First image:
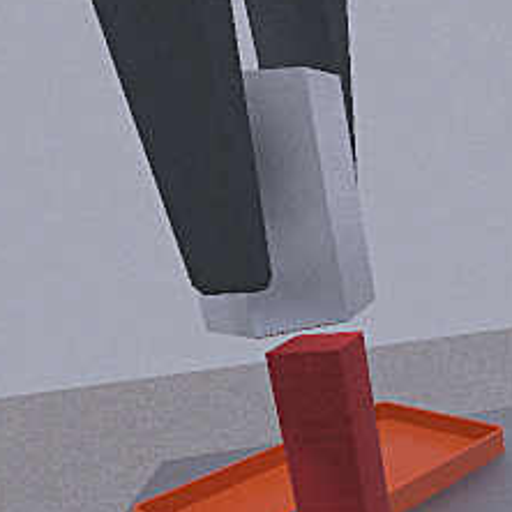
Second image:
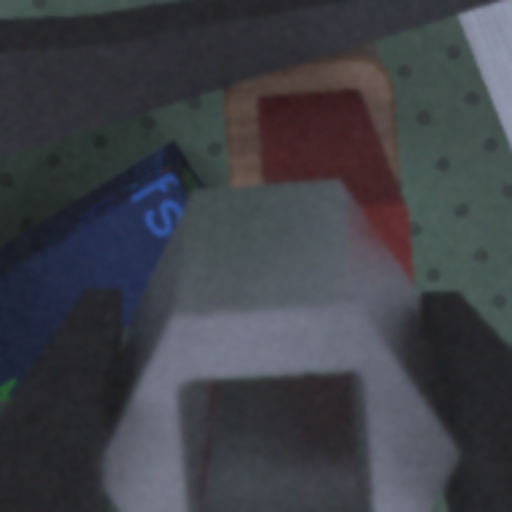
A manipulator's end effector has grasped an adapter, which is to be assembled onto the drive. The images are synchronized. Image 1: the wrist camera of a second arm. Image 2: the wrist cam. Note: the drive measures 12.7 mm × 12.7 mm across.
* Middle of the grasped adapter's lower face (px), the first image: [294, 315]
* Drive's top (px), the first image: [315, 342]
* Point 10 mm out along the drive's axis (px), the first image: [305, 282]
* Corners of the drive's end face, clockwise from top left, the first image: [262, 354], [296, 335], [364, 330], [338, 350]
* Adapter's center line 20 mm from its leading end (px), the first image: [267, 181]
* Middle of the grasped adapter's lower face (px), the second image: [276, 305]
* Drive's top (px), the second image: [344, 275]
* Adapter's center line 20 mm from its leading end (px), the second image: [276, 392]
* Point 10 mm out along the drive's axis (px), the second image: [353, 312]
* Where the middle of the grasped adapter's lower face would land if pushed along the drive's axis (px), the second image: [273, 284]
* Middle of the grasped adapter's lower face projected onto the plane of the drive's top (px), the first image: [301, 352]
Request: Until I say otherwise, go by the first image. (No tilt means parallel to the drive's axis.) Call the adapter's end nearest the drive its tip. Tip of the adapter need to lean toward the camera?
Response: Yes
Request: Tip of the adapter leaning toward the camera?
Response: No
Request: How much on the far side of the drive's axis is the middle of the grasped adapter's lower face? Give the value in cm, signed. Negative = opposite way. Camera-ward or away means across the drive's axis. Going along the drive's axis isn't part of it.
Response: -0.60
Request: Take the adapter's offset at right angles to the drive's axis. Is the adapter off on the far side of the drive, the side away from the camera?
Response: No
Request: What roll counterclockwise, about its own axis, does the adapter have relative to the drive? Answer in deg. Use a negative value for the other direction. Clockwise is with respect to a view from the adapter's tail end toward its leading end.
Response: 0
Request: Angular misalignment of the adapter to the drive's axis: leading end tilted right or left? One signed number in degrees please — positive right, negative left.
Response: 1
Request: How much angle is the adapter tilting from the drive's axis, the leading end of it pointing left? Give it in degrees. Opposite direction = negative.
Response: -1
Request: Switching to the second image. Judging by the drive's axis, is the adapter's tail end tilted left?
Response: Yes
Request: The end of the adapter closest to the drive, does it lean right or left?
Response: It leans right.
